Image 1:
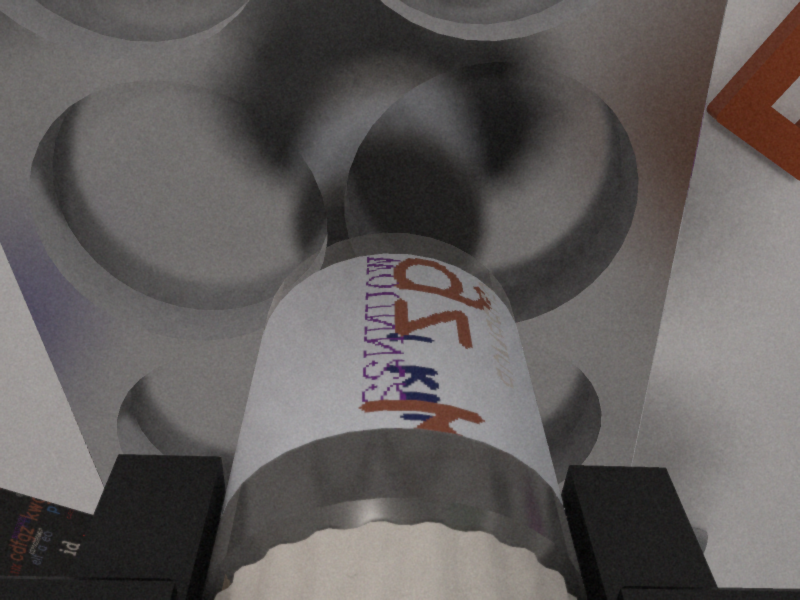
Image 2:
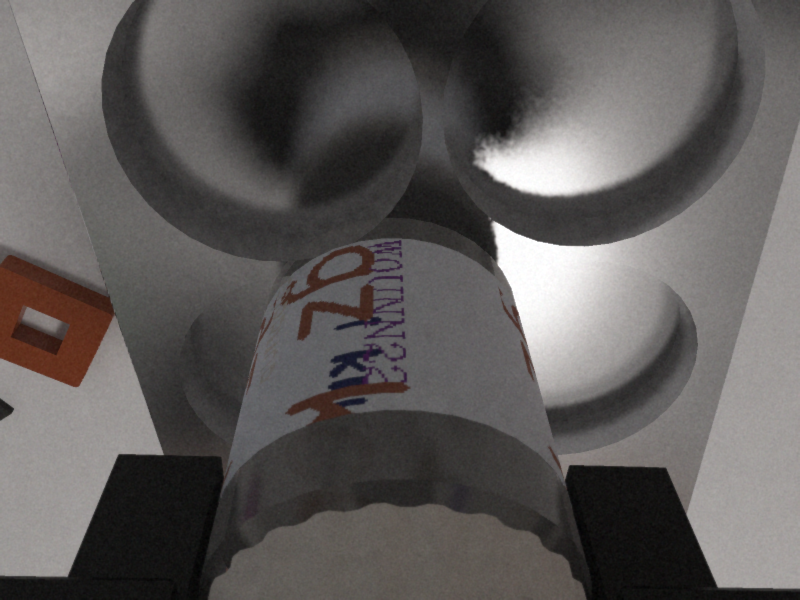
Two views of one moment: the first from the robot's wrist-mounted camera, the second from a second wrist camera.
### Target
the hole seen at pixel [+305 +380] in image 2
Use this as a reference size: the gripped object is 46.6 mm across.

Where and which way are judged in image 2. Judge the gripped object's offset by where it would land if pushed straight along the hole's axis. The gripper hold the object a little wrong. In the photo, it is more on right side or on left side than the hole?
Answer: Right side
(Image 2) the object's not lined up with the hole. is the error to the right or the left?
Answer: to the right
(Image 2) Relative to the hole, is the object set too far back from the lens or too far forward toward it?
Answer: Too far forward toward the lens, 23 mm.
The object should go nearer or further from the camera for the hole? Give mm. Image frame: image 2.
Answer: Further, 23 mm.
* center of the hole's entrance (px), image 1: x=490, y=210
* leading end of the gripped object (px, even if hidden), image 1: x=390, y=334
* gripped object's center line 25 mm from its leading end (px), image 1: x=392, y=429
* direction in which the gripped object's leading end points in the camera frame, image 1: [-0.02, -0.57, 0.82]
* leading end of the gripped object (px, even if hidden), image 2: x=391, y=323
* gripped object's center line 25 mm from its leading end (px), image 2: x=393, y=416
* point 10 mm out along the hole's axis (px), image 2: x=301, y=413
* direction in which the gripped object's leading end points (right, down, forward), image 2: [-0.02, -0.57, 0.82]
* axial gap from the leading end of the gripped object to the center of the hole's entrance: 9 mm
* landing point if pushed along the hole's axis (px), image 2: x=391, y=296
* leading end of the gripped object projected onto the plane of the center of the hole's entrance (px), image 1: x=390, y=308
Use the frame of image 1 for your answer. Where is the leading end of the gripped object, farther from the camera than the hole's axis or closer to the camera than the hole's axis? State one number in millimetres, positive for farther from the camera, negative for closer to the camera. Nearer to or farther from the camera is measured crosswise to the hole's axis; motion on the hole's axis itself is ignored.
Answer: 19
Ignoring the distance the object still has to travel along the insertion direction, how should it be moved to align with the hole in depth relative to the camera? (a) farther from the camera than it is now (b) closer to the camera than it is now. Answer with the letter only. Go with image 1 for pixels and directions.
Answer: b
